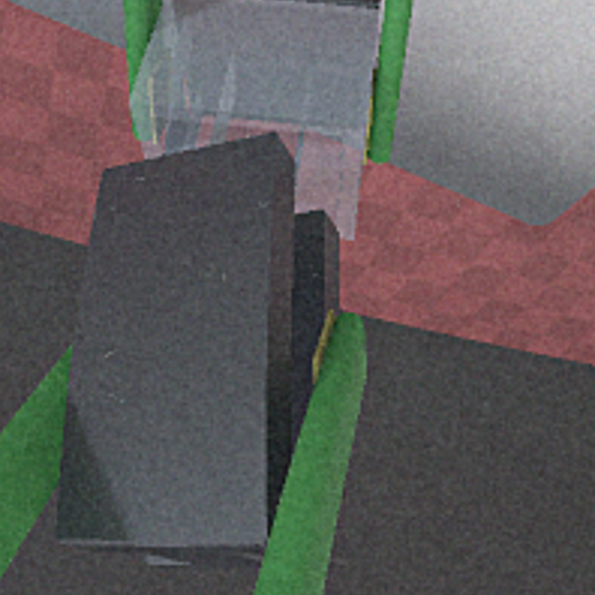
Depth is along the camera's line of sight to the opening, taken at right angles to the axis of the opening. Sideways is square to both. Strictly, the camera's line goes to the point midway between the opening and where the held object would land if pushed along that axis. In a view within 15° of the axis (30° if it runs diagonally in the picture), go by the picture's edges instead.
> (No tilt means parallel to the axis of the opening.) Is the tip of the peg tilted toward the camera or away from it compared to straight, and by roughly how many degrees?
Away from the camera, 3°
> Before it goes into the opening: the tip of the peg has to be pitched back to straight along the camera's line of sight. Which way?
Toward the lens
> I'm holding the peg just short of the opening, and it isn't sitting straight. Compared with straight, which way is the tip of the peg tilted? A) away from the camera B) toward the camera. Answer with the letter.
A
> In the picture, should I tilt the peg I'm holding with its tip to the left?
No
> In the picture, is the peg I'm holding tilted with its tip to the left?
Yes
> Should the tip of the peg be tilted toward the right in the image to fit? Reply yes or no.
yes
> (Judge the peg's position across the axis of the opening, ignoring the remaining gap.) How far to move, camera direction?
8 mm away from the camera.
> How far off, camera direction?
8 mm too close to the camera.
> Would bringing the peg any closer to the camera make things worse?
Yes
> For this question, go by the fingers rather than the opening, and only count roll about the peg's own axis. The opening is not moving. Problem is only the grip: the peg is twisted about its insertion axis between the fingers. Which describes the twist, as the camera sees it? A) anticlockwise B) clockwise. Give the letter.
A
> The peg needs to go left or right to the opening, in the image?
Right
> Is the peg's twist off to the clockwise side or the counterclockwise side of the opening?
counterclockwise
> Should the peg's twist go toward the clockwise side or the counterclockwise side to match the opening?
clockwise
